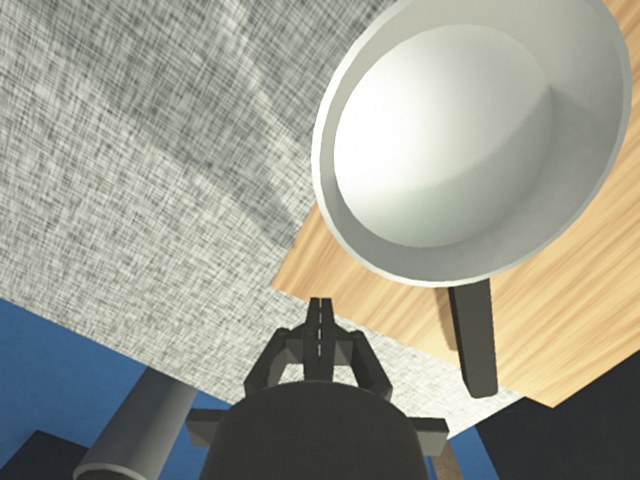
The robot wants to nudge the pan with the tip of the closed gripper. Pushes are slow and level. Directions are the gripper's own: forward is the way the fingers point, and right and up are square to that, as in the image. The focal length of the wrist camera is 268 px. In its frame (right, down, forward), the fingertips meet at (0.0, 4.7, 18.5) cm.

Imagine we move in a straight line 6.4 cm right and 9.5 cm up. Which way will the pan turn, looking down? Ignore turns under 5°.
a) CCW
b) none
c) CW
c
